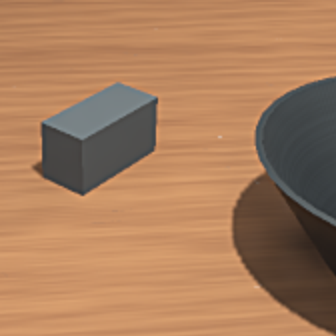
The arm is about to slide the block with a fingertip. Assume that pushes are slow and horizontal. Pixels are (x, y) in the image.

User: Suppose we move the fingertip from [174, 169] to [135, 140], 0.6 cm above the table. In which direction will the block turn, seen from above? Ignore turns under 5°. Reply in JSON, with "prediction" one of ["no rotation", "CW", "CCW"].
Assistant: {"prediction": "CCW"}
